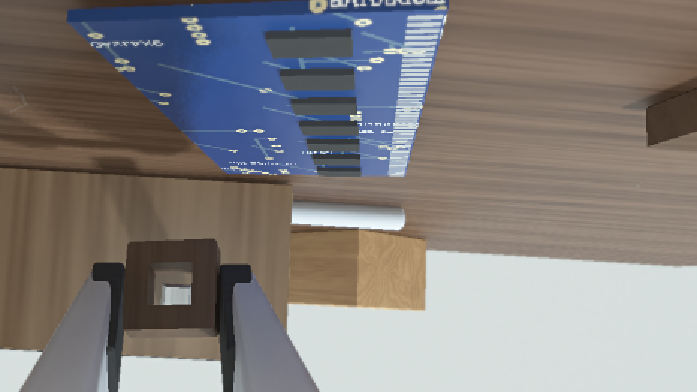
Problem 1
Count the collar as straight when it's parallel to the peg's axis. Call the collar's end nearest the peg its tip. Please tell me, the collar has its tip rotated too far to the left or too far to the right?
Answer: Too far to the right.
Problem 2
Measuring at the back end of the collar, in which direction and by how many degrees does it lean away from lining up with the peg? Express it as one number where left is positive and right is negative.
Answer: +11°
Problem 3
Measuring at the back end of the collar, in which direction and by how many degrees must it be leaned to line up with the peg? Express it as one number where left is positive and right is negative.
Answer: -11°
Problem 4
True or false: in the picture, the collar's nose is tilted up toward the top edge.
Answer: False
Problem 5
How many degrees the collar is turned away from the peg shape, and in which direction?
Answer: 3° counterclockwise
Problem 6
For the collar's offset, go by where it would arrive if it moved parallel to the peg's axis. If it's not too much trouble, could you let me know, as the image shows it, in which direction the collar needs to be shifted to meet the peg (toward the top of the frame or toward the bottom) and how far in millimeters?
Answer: Toward the bottom of the frame, 1.3 mm
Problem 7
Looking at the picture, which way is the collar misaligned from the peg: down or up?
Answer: Up
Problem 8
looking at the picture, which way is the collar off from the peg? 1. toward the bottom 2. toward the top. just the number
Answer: 2
